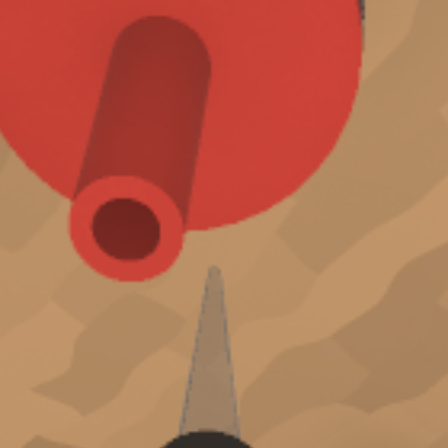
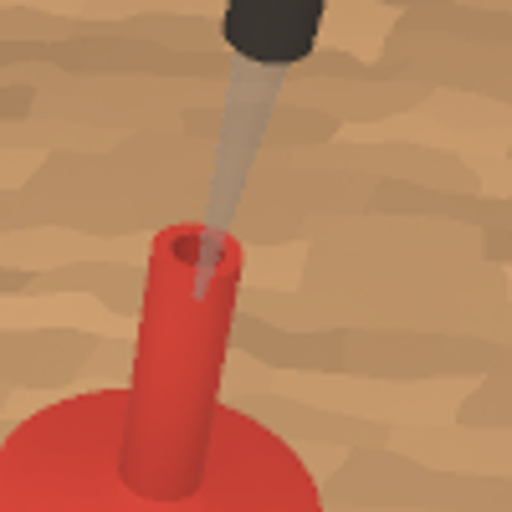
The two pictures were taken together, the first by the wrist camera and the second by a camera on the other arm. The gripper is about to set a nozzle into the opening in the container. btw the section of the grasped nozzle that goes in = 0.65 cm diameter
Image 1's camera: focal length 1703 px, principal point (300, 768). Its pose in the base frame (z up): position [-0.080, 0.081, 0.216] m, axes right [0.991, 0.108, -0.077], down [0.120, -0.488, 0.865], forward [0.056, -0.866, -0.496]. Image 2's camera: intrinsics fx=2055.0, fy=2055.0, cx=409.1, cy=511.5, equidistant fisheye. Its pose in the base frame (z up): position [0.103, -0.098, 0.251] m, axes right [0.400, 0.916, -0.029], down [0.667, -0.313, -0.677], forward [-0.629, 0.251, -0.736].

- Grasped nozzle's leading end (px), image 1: (214, 271)
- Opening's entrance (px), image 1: (126, 230)
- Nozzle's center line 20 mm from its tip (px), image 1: (211, 370)
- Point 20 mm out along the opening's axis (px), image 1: (103, 335)
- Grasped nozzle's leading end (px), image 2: (198, 296)
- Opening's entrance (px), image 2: (197, 250)
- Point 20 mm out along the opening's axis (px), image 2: (220, 120)
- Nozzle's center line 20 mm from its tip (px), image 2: (231, 168)
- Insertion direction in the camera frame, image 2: [-0.20, 0.72, 0.66]
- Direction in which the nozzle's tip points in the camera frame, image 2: [-0.26, 0.70, 0.67]
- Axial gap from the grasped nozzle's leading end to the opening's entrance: 0 mm
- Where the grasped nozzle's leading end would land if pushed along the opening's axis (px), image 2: (198, 297)
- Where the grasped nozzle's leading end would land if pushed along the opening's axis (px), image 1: (214, 270)

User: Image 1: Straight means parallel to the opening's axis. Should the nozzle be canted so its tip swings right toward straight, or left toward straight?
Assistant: Right

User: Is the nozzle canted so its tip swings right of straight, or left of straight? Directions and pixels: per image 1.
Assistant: Left

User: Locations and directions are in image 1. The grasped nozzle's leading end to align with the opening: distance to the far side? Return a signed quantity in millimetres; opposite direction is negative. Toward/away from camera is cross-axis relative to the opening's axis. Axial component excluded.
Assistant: -2

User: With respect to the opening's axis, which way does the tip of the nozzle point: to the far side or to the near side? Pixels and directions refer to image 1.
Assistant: Far side

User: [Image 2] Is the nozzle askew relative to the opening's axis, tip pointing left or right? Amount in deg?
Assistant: 3.8° left

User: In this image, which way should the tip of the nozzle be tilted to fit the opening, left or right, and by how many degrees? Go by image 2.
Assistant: Right, 3.8 degrees
